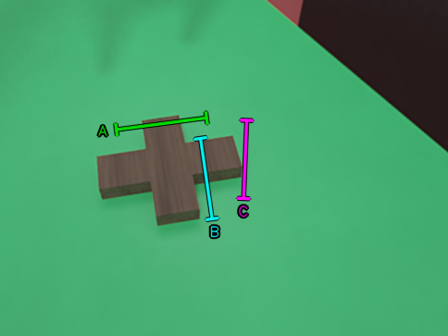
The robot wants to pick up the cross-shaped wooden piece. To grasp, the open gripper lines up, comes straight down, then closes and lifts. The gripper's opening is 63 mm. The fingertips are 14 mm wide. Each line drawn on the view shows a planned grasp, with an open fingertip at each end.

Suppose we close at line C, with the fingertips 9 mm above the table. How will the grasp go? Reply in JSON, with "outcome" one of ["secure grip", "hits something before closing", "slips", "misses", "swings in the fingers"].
{"outcome": "slips"}
